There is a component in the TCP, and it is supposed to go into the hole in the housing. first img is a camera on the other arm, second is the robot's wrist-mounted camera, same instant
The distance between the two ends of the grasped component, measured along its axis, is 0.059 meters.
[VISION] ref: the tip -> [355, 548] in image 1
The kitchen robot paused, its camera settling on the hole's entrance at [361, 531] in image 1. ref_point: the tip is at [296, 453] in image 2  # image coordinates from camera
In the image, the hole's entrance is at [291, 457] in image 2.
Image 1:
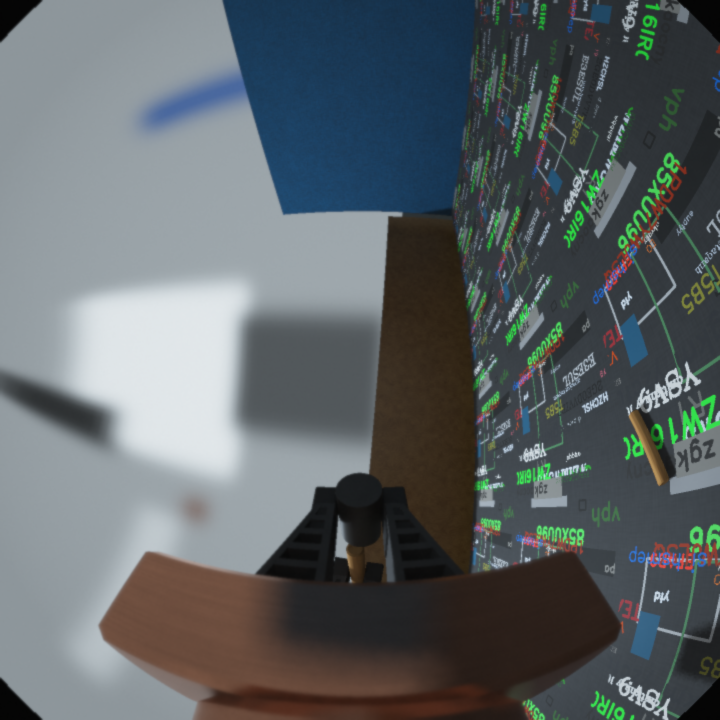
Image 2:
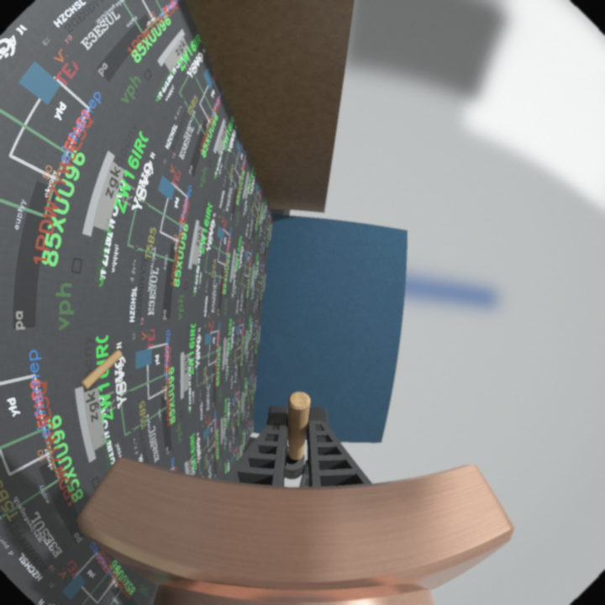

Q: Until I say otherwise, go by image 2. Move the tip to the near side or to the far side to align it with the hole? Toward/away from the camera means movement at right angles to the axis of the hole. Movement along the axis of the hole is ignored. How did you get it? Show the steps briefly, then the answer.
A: Image 2: tip at [296, 453], hole at [291, 457]
Image 1: tip at [355, 548], hole at [361, 531]
Let g be the gap along the axis, d the offset away from image 2's camera, and s the offset to the right in image 2
s ≈ 3.0 mm
In image 2 it looks 2.3 mm out along the axis: 0.29 g + 0.96 d - 0.03 s = 2.3
In image 1 it looks 8.3 mm out along the axis: 0.53 g - 0.81 d - 0.24 s = 8.3
Solving: g = 14.2 mm, d = -1.8 mm
Answer: Far side

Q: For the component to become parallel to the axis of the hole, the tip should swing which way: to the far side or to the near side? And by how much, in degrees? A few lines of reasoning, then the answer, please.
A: Tip at [296, 453]
50 mm back along its center line: [298, 410]
If it were straight, that would be at [296, 417]
The difference has a component of 6.8 px to the far side
At about 2.1 px/mm, that's 6.8 / 2.1 = 3.2 mm
Its tail end leans asin(3.2 / 50) = 4° that way, so its tip points to the near side
Answer: Far side, 4 degrees
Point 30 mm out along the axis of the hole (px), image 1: [363, 560]
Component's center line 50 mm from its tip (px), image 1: [358, 580]
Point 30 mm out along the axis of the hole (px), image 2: [290, 441]
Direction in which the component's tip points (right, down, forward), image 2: [-0.04, 0.83, 0.56]
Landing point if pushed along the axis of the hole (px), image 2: [296, 460]
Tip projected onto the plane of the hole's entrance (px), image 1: [353, 533]
